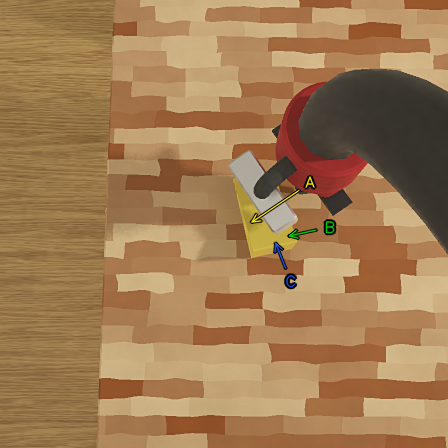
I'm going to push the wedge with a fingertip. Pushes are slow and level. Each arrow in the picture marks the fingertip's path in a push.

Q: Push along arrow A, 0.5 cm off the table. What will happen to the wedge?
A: It slides, and turns counterclockwise by about 35° (seen from above).
